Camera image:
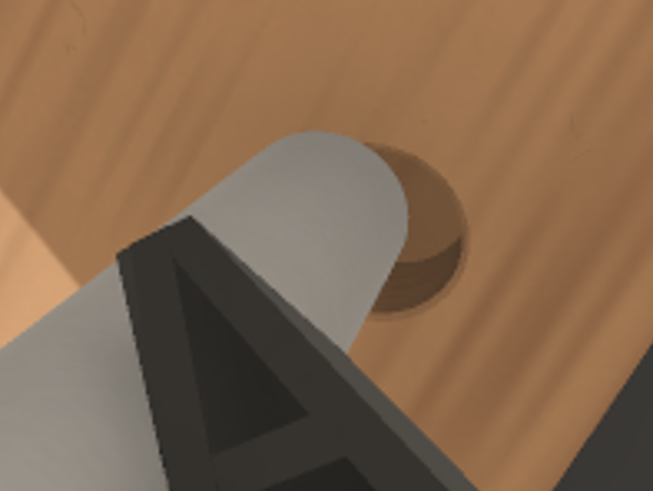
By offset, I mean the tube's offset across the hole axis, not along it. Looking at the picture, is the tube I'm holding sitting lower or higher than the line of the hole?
higher
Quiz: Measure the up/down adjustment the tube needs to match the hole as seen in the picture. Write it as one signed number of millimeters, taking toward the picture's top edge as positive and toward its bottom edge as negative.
-2 mm
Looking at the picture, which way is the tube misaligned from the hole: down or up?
Up
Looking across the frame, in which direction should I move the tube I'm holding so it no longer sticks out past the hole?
To the right.
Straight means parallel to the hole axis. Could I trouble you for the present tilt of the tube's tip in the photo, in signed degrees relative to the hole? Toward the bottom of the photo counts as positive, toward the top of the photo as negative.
+2°
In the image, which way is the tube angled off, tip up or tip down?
Tip down
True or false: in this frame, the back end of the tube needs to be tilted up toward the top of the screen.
False
